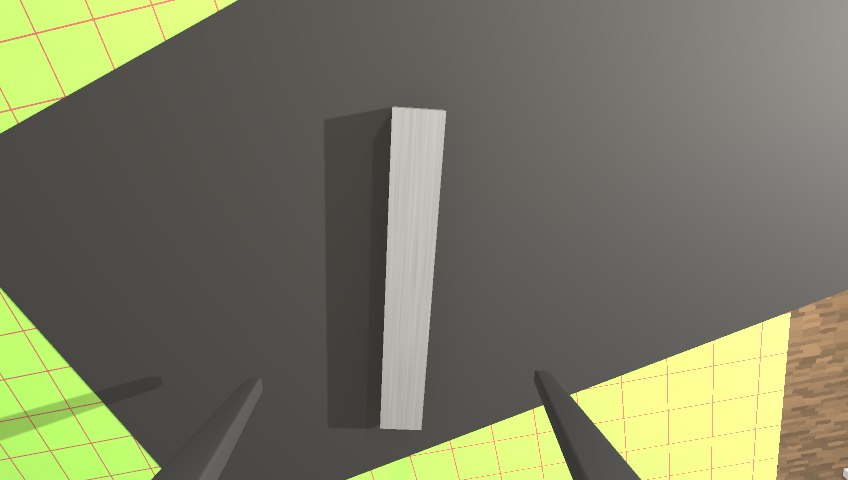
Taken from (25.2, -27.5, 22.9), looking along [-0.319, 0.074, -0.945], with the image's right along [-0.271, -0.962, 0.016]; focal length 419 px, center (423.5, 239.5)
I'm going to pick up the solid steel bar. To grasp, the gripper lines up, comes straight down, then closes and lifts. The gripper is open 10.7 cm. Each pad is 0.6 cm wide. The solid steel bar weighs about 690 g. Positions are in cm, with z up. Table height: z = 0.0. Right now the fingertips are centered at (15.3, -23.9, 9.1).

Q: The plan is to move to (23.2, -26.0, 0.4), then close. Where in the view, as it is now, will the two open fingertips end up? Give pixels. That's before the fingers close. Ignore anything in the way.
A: (296, 145) and (501, 141)

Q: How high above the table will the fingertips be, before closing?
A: 0.4 cm

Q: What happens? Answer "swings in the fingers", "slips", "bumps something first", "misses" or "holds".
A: swings in the fingers
